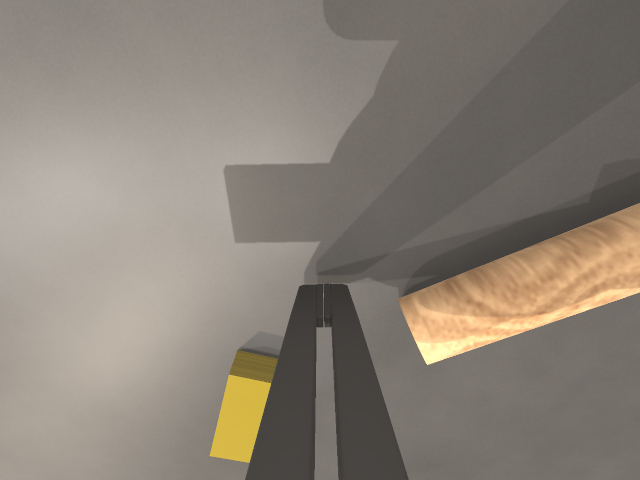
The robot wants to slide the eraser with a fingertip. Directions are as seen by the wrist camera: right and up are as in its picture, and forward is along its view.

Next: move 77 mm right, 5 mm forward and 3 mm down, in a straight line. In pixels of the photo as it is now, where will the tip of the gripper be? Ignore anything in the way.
[533, 293]

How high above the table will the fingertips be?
1 mm

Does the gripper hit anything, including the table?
Yes
